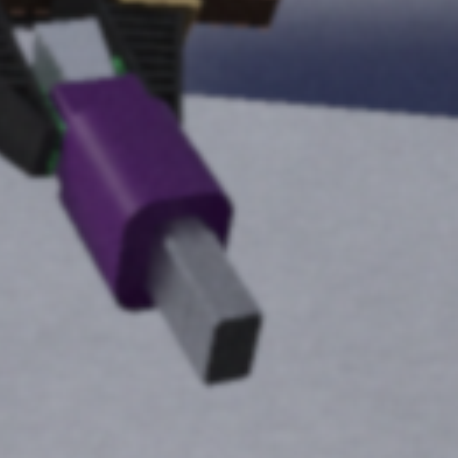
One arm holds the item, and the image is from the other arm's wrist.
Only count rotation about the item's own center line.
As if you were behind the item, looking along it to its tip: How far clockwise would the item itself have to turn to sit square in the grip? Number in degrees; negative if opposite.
-10.8
